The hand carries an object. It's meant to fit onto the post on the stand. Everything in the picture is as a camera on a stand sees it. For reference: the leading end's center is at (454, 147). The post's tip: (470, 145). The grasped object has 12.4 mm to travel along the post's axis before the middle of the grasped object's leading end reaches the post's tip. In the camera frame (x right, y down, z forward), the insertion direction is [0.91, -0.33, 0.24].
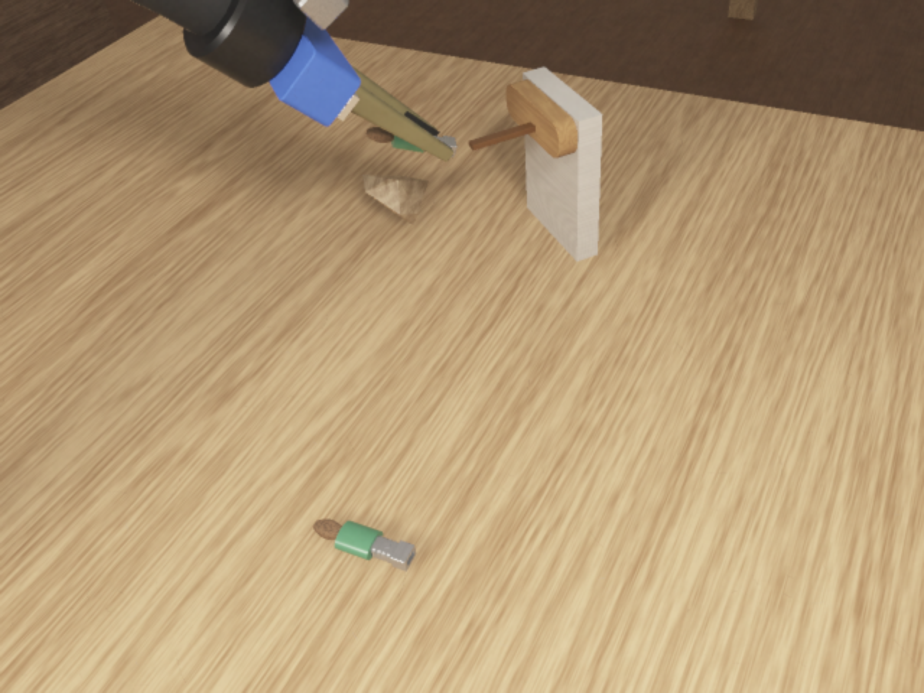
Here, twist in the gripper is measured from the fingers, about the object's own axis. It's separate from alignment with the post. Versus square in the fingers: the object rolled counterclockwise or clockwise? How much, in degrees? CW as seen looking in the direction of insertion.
Can't tell exactly from this view: probably between 24° clockwise and 13° counterclockwise. A closer look or another angle would help.
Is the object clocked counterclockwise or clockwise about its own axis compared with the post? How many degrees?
Unclear from this view: somewhere between 25° clockwise and 12° counterclockwise. I'd look again from closer, or from another side.
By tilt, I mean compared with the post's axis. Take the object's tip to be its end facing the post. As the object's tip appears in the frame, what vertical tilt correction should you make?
Tip tilted up
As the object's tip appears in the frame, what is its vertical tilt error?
Tip tilted down
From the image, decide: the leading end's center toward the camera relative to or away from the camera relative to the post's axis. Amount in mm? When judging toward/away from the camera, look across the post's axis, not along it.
Can't tell exactly from this view: somewhere between 1.0 mm away and 16.0 mm away. I'd look again from closer, or from another side.
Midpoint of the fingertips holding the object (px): (441, 145)
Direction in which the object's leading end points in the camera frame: [0.96, 0.10, 0.27]
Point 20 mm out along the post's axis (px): (447, 153)
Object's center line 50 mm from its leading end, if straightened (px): (394, 165)
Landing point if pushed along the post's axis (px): (468, 143)
